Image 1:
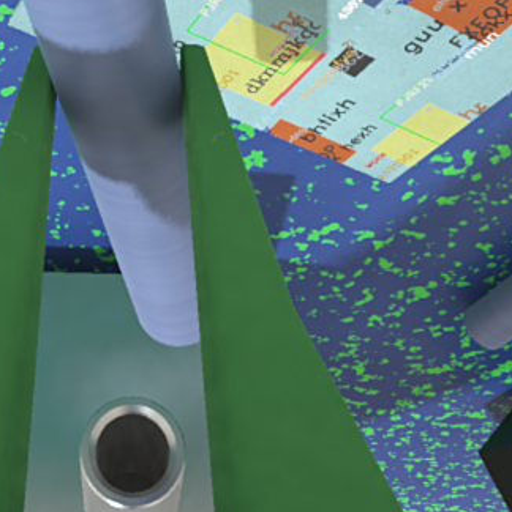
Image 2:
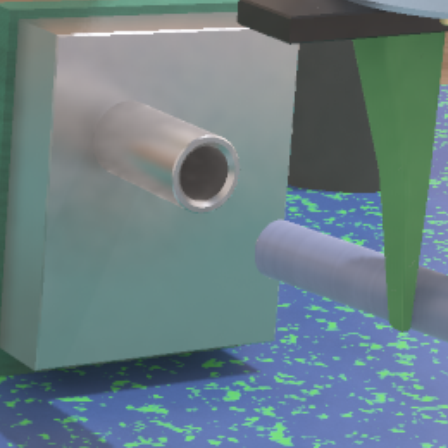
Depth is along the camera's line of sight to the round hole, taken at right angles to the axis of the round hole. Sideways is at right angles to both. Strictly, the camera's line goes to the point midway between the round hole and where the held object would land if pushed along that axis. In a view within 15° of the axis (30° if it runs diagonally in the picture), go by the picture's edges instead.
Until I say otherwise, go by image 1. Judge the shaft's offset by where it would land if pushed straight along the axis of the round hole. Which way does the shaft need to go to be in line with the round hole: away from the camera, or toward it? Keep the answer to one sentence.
It needs to go toward the camera.

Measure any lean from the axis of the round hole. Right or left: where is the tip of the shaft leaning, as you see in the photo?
right

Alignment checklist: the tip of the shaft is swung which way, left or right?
right

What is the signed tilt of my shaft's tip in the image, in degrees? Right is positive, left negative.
11°

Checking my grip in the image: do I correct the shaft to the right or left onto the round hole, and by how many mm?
Left, 7 mm
